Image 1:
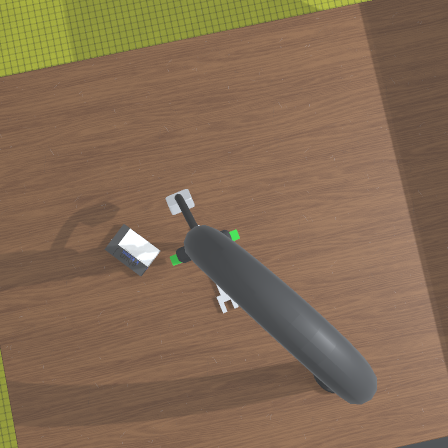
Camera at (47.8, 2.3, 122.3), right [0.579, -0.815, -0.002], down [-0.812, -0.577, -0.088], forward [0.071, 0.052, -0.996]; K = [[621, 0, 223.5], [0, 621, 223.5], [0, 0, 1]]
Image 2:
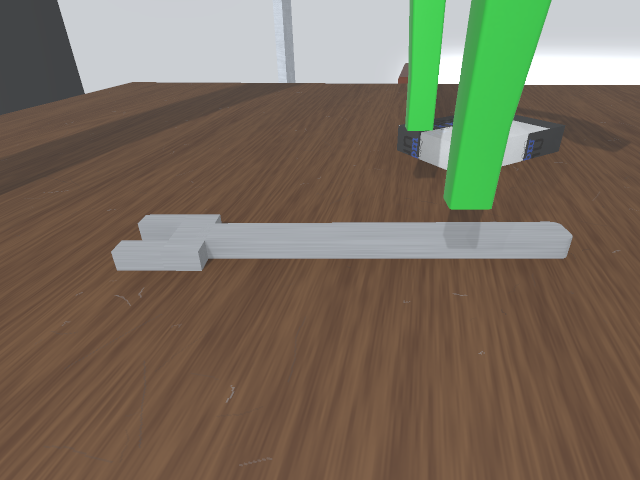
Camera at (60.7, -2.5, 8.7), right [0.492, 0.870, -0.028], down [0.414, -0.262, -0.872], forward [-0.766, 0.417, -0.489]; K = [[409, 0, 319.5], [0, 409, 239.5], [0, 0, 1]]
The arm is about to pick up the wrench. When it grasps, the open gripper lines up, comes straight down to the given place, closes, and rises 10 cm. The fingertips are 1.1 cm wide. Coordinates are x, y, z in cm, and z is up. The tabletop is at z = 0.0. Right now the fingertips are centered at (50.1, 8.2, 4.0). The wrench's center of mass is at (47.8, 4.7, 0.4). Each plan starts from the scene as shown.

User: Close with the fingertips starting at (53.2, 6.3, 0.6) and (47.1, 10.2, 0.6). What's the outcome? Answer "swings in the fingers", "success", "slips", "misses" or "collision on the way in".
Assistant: success

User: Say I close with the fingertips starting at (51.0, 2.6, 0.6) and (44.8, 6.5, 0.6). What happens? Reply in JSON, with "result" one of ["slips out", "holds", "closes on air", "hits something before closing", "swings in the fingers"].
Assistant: {"result": "holds"}

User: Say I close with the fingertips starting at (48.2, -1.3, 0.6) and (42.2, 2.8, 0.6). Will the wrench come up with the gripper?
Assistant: Yes.

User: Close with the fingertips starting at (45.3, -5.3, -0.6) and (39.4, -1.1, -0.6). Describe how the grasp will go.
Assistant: A finger hits the table on the way in.

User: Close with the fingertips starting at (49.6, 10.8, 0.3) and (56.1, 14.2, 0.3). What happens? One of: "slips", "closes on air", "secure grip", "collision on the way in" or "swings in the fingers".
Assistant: slips

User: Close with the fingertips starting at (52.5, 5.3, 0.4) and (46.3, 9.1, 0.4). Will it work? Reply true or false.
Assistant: true

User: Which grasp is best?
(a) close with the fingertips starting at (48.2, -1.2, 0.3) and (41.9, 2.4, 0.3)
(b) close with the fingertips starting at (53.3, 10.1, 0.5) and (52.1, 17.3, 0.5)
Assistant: (a)

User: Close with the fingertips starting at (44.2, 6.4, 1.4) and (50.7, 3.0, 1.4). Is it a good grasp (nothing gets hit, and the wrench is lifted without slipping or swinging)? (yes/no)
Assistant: no

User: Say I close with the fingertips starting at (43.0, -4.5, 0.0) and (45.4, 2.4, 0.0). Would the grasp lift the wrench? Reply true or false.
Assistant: false

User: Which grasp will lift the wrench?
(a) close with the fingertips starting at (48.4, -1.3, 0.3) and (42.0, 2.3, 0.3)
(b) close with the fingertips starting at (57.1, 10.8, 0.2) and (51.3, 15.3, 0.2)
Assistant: (a)
